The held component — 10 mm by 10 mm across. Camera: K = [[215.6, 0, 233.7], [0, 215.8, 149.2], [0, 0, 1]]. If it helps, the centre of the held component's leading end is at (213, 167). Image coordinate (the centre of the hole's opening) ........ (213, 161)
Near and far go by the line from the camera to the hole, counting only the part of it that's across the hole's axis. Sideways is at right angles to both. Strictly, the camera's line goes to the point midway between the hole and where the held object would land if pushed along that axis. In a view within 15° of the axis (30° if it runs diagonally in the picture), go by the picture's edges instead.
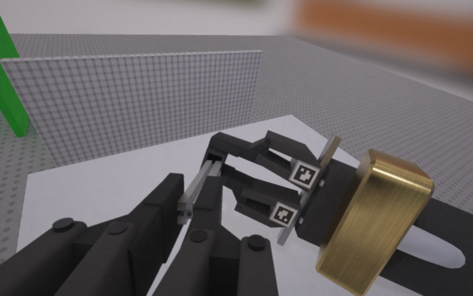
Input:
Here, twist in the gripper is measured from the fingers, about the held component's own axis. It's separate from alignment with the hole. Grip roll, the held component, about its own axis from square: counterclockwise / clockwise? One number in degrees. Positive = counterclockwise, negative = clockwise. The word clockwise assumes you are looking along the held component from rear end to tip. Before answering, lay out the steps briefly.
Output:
Across its tip, its midline runs from (206, 166) to (220, 167)
Square in the fingers, that would run from (206, 166) to (220, 167)
So it's rolled about 0°
So: 0
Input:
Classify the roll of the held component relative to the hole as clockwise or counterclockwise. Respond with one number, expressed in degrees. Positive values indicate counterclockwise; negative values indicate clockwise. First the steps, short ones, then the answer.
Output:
Across its tip, its midline runs from (206, 166) to (220, 167)
Matched to the hole, that would run from (207, 164) to (220, 169)
So it's rolled about 17° counterclockwise
So: 17
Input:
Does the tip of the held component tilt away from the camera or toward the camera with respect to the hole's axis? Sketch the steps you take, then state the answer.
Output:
Tip at (213, 167)
50 mm back along its center line: (198, 197)
If it were straight, that would be at (197, 205)
The difference has a component of 7.0 px toward the camera
At about 1.77 px/mm, that's 7.0 / 1.77 = 4.0 mm
Its rear end leans asin(4.0 / 50) = 5° that way, so its tip points away from the camera
So: Away
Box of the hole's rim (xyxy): [204, 152, 222, 170]
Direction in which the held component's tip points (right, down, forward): [0.06, -0.21, 0.98]
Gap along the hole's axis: 11.8 mm
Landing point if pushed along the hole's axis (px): (216, 161)
